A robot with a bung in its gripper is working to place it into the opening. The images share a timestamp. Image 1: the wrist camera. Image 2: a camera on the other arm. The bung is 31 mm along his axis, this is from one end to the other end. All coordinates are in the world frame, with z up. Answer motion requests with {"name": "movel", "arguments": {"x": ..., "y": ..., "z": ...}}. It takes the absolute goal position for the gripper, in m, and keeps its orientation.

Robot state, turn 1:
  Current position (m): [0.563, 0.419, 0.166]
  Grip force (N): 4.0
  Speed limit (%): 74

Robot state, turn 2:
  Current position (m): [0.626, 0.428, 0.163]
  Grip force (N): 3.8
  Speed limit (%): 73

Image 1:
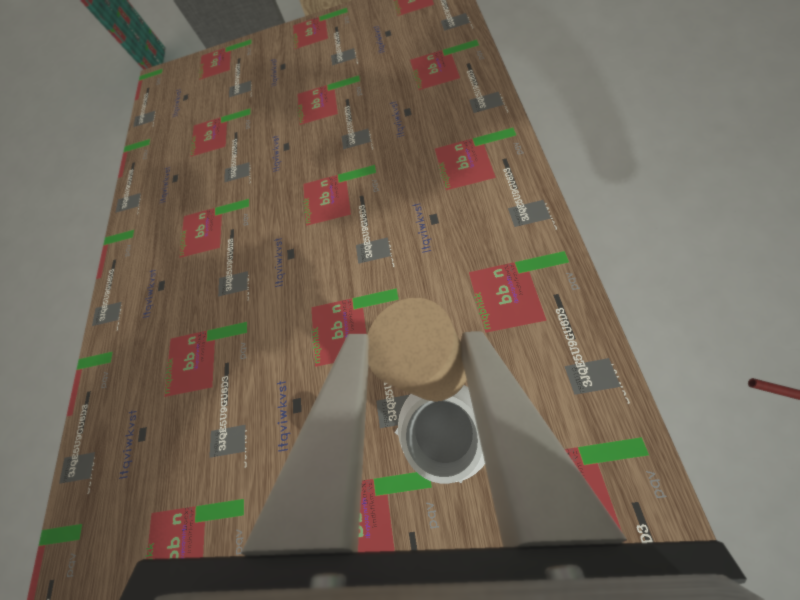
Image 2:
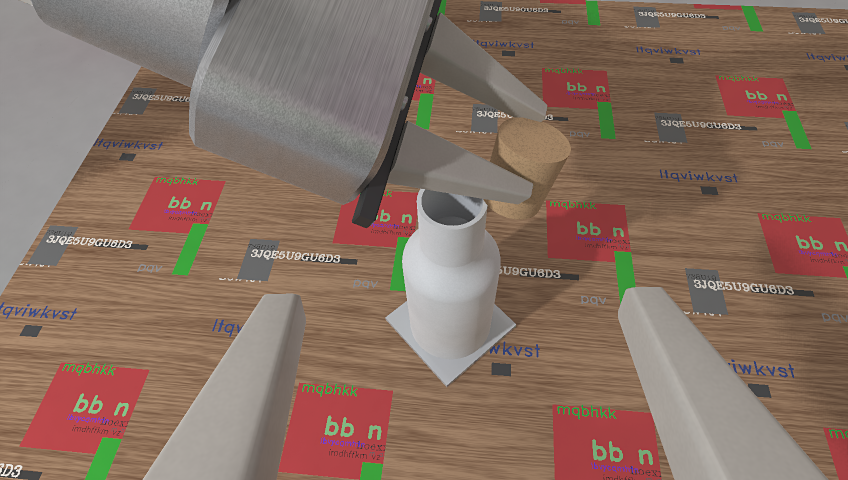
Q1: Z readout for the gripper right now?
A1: 0.163 m
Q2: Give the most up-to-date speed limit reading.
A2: 73%
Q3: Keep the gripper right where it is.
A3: {"name": "movel", "arguments": {"x": 0.626, "y": 0.428, "z": 0.163}}
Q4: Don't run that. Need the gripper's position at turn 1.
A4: [0.563, 0.419, 0.166]
